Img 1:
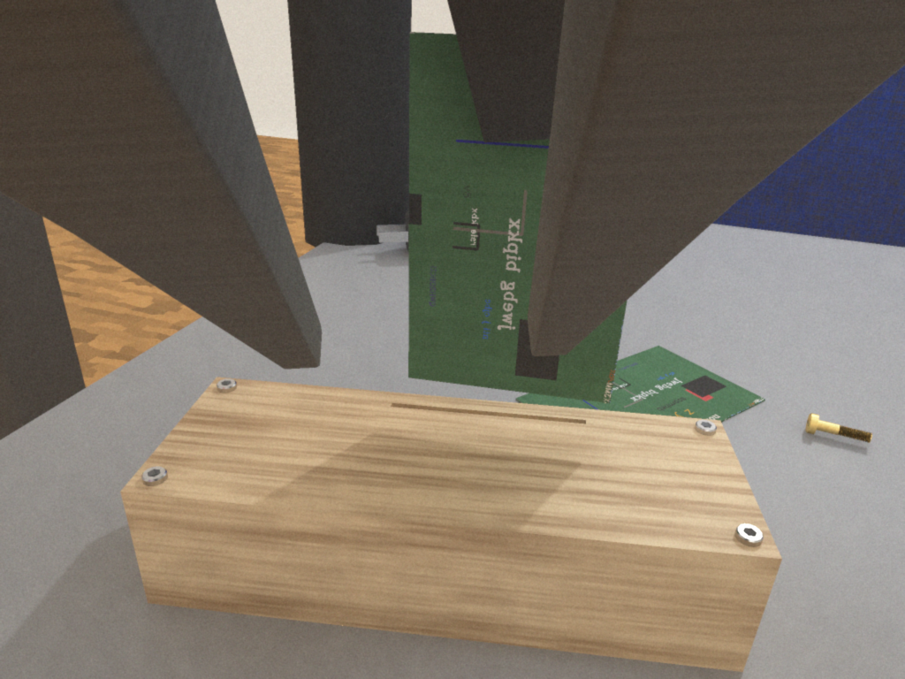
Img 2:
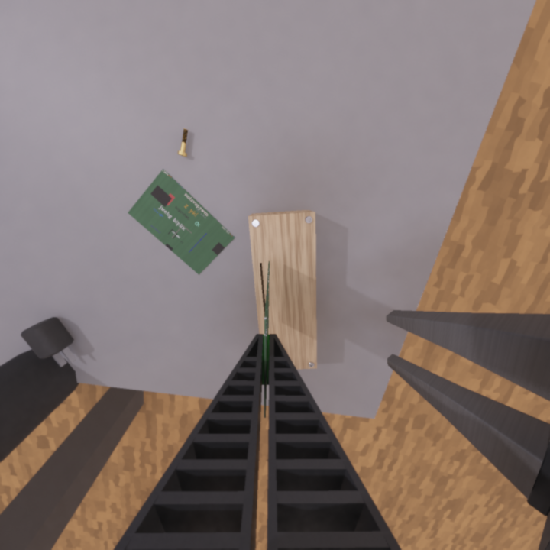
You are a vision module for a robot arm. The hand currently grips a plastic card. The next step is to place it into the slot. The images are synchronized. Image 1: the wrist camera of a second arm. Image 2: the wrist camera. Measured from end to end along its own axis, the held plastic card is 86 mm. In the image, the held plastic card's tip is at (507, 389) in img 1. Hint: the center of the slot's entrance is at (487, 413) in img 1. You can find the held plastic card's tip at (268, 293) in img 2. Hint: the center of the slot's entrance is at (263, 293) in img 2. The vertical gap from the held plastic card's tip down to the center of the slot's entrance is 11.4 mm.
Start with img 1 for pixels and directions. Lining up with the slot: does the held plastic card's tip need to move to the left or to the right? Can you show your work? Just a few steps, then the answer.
Tip at (507, 389), slot at (487, 413)
Gap along the axis ≈ 11.4 mm
Pushed straight in, it lands at (504, 425)
Its miss has a component of 17.6 px to the right
Scale that way ≈ 3.6 px/mm
Offset = 17.6 / 3.6 = 4.9 mm
=> left
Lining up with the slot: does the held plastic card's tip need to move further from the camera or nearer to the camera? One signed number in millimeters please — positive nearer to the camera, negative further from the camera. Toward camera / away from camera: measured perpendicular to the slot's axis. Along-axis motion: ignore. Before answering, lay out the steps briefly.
Img 1: tip at (507, 389), slot at (487, 413)
Img 2: tip at (268, 293), slot at (263, 293)
Let g be the gap along the axis, d the offset away from img 1's camera, and s the offset to the right in img 1
s ≈ 4.9 mm
In img 1 it looks 6.6 mm out along the axis: 0.83 g + 0.55 d - 0.01 s = 6.6
In img 2 it looks 4.3 mm across the axis (right is positive): -0.98 d - 0.18 s = 4.3
Solving: g = 11.5 mm, d = -5.3 mm
=> -5.3
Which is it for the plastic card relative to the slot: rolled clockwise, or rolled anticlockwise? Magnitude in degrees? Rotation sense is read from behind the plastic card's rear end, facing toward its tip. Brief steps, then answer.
Across its tip, its midline runs from (413, 377) to (604, 402)
Matched to the slot, that would run from (412, 381) to (604, 398)
So it's rolled about 5° clockwise
=> 5 degrees clockwise
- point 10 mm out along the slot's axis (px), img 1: (489, 382)
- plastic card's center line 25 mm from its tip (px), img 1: (514, 304)
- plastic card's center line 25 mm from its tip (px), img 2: (268, 307)
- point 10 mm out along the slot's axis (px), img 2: (262, 298)
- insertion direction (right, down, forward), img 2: [-0.01, -0.29, 0.96]
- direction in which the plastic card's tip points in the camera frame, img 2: [-0.01, -0.29, 0.96]
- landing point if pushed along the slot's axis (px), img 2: (268, 287)
